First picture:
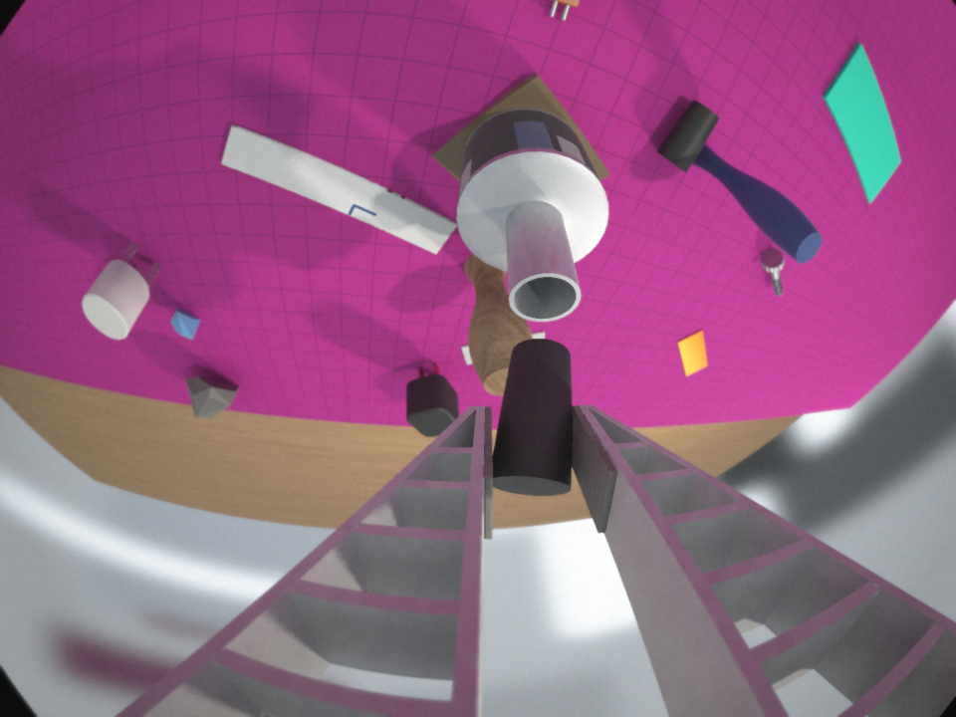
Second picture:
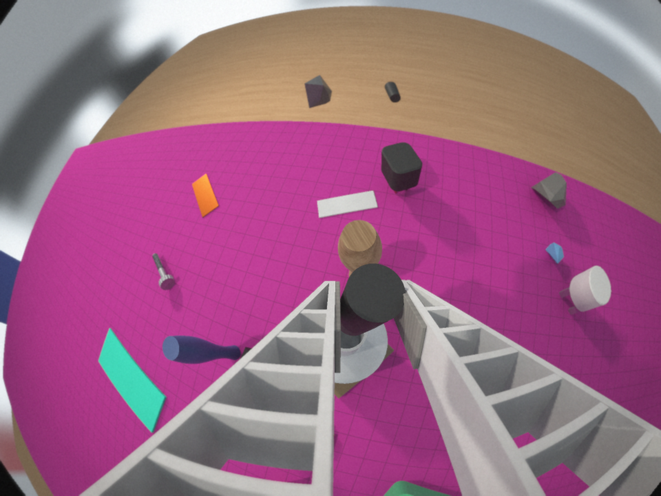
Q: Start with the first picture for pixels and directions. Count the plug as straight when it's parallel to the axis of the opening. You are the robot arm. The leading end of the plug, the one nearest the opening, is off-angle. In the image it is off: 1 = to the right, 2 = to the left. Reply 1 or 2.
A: 1

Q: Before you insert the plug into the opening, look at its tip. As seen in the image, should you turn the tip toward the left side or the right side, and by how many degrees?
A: The left side, 8 degrees

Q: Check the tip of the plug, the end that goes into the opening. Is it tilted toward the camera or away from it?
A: Away from it

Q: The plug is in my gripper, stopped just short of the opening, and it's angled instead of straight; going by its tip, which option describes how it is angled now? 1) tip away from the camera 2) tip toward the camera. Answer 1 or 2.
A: 1

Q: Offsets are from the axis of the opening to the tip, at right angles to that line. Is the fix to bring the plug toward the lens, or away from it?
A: Toward the lens, 2 mm.

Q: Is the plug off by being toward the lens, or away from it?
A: Away from the lens, 2 mm.

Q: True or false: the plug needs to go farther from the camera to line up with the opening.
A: False

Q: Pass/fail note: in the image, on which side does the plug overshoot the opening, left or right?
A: Left

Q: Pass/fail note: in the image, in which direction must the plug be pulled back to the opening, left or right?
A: Right
